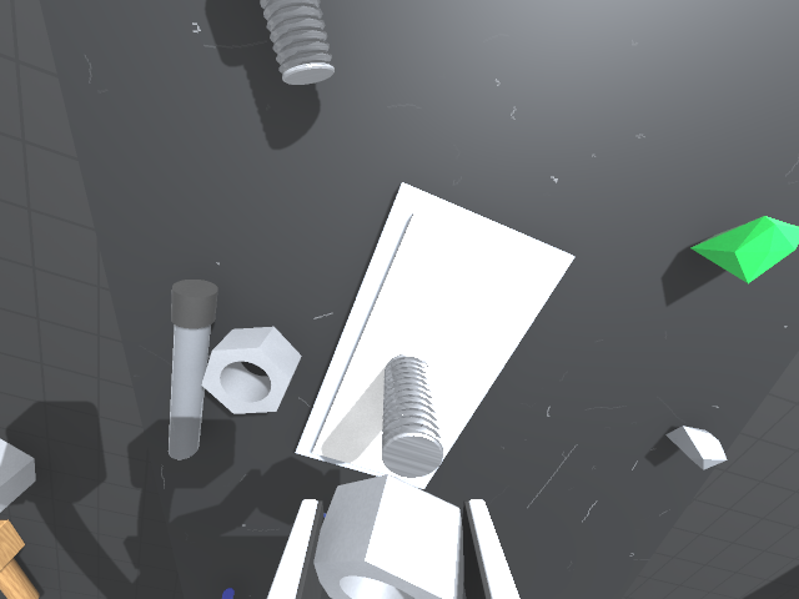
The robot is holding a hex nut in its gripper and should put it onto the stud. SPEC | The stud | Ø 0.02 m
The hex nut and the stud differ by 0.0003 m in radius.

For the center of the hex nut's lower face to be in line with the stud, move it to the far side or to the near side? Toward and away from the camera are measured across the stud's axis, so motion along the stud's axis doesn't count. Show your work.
Leading end at (401, 514), stud at (412, 457)
Gap along the axis ≈ 15.8 mm
Pushed straight on, it lands at (400, 461)
Its miss has a component of 3.8 px to the far side
Scale that way ≈ 2.31 px/mm
Offset = 3.8 / 2.31 = 1.6 mm
Final answer: near side

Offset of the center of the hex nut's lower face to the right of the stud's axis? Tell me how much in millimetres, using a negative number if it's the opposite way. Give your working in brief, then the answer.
Leading end at (401, 514), stud at (412, 457)
Gap along the axis ≈ 15.8 mm
Pushed straight on, it lands at (400, 461)
Its miss has a component of 12.5 px left
Scale that way ≈ 3.22 px/mm
Offset = 12.5 / 3.22 = 3.9 mm
Final answer: -3.9

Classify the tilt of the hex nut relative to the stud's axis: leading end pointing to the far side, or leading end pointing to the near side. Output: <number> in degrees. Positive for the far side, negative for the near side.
-8
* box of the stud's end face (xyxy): [383, 435, 441, 477]
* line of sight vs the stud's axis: 51 degrees
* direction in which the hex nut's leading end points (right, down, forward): [0.25, -0.49, 0.83]
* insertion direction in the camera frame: [0.00, -0.38, 0.93]
